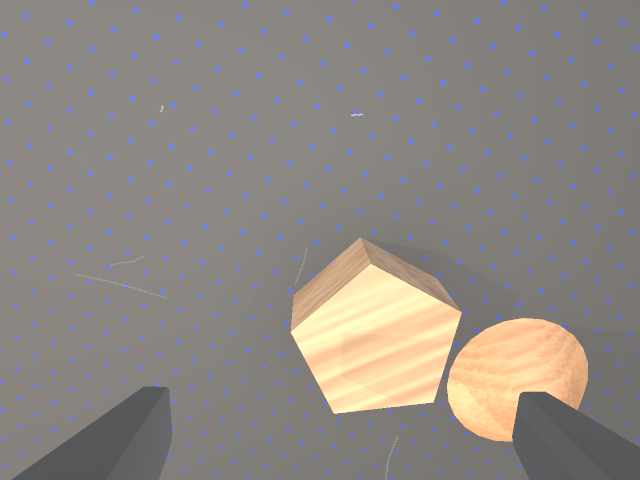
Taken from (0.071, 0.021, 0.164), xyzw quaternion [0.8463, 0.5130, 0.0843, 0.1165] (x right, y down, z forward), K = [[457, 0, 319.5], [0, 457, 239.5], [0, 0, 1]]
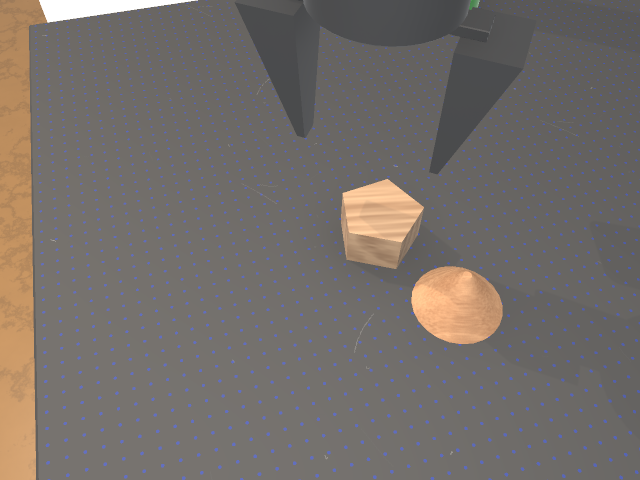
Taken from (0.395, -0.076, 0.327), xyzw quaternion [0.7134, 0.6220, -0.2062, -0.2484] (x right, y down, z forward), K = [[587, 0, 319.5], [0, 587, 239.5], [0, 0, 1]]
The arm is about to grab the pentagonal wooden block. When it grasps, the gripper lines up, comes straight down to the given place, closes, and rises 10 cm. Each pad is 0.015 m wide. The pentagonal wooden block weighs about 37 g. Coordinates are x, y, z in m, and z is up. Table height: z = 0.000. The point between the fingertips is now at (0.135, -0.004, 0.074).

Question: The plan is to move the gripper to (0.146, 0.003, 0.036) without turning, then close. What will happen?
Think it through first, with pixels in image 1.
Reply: Open fingertips: (244, 350) and (497, 353)
Their height above the table: 0.036 m
Way in: clear.
Between the pads: nothing. They close 0.006 m short of it.
Answer: The fingers miss it, and close on air.

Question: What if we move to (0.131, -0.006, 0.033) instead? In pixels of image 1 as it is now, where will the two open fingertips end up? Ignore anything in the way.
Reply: (196, 318) and (448, 322)

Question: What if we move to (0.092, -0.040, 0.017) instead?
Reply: (57, 249) and (298, 254)

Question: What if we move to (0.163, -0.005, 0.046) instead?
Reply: (245, 420) and (504, 423)
